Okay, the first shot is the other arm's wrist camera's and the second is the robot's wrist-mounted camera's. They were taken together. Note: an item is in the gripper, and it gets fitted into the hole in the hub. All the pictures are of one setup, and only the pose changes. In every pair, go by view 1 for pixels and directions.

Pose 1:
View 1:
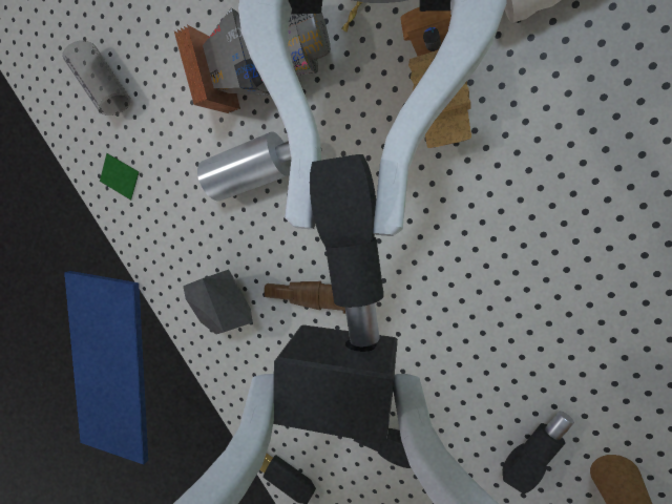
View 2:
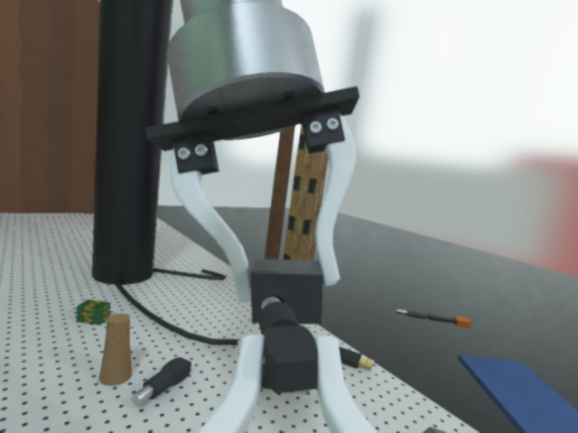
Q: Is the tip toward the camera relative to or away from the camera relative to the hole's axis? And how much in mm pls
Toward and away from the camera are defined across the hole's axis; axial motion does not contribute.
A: Toward, 0.6 mm

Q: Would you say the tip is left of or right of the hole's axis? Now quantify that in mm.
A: Right, 1.2 mm

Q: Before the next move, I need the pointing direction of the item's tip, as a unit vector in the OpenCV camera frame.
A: [0.15, 0.97, 0.19]

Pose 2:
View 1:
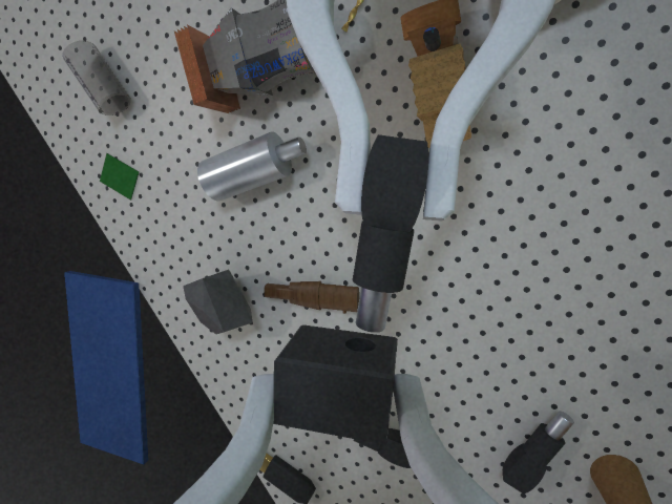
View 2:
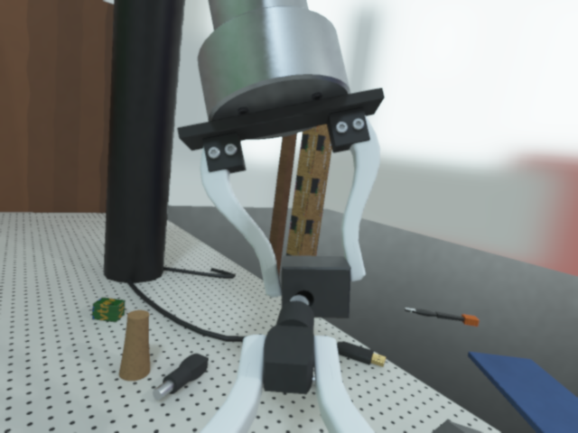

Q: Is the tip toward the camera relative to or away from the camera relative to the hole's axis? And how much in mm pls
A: Toward, 0.7 mm

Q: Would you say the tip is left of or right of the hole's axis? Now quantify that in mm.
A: Right, 2.3 mm

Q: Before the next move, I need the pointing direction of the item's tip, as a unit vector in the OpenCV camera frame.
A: [-0.14, 0.96, 0.23]

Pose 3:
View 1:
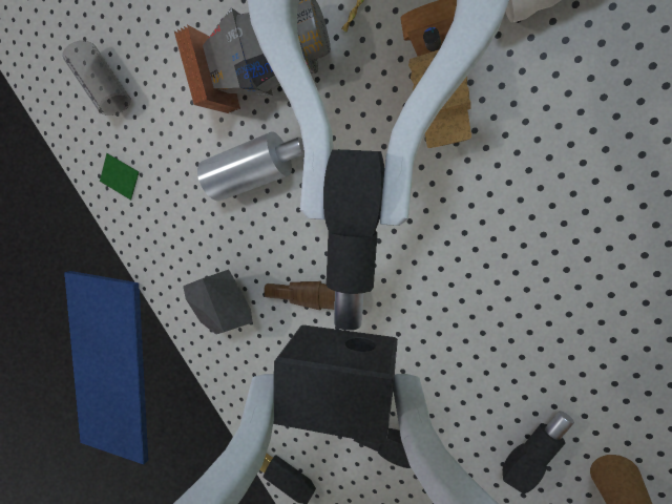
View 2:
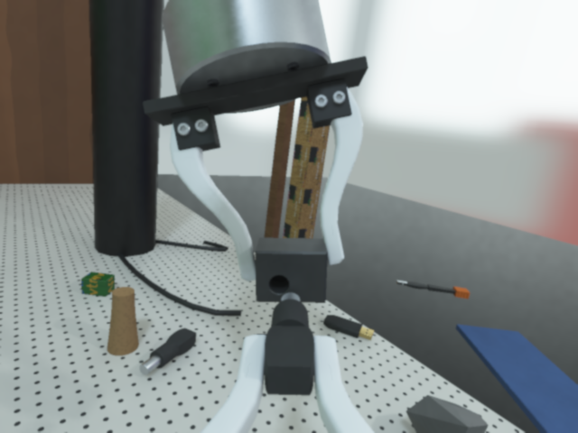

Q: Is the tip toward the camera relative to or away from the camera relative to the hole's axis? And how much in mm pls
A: Away, 6.9 mm

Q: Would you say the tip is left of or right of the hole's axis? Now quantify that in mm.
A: Left, 4.1 mm

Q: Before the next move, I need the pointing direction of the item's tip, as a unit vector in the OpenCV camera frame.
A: [-0.04, 0.96, 0.27]

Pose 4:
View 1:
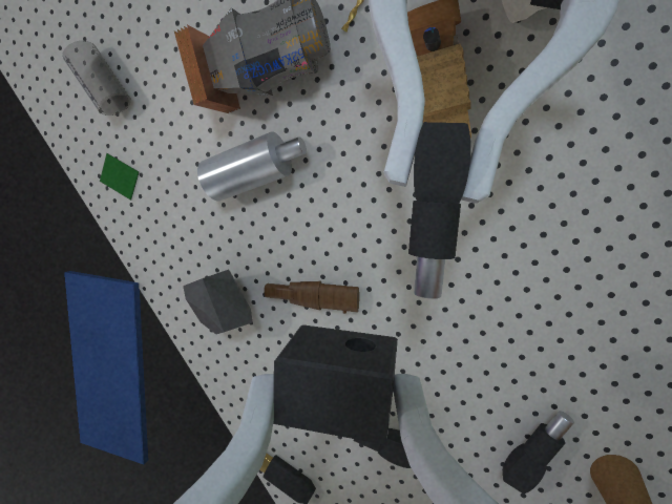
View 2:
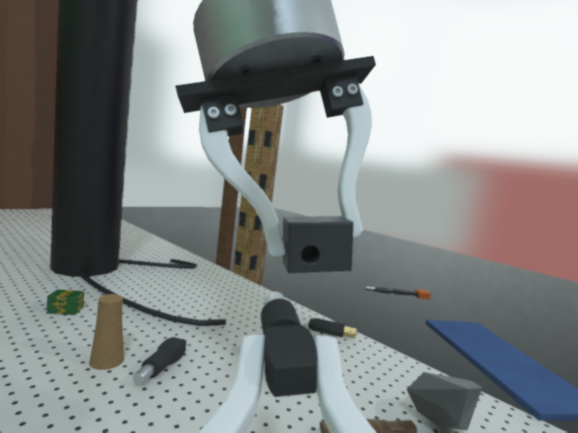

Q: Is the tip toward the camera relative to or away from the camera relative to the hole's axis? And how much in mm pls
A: Away, 15.8 mm

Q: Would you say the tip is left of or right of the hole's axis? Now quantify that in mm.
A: Right, 18.2 mm

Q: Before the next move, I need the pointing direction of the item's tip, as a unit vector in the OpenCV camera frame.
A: [-0.06, 0.99, 0.16]

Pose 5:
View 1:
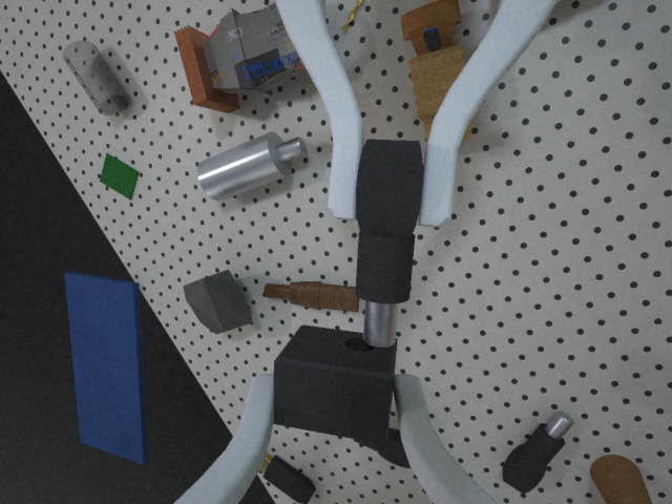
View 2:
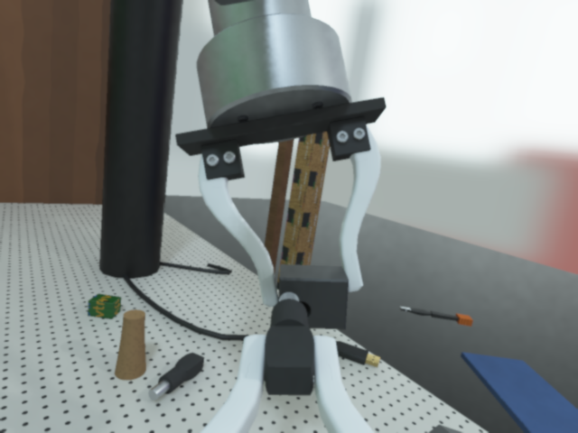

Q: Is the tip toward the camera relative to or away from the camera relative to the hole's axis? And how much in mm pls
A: Toward, 7.2 mm

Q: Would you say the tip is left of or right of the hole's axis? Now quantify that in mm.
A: Right, 4.9 mm

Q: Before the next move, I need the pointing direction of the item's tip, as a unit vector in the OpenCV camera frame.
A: [-0.05, 0.98, 0.19]

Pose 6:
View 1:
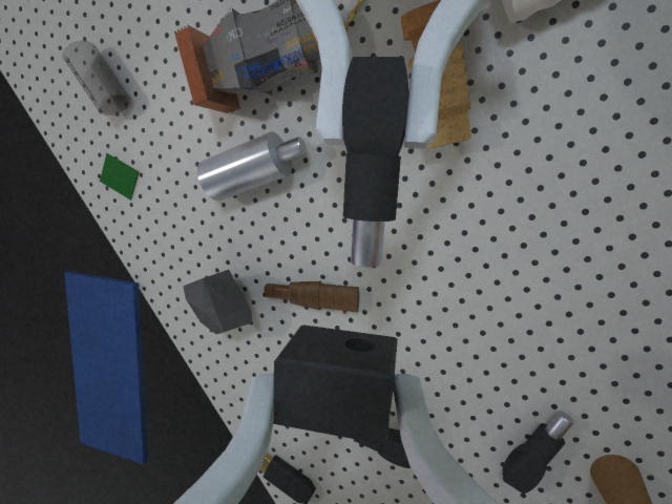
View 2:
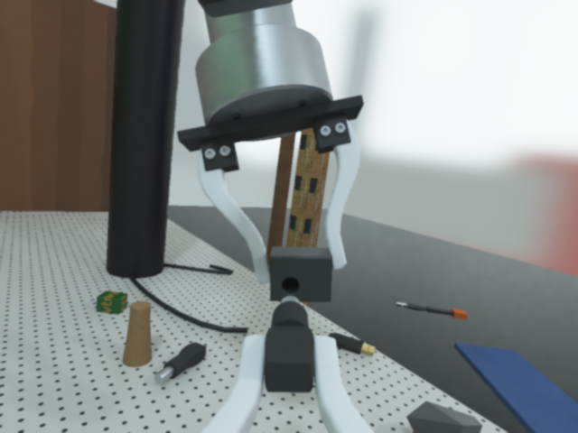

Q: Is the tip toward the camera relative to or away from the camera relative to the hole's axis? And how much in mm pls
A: 0.0 mm

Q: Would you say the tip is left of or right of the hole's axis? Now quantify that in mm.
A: 0.0 mm

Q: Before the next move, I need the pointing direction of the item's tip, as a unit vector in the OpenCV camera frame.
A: [-0.05, 0.97, 0.22]
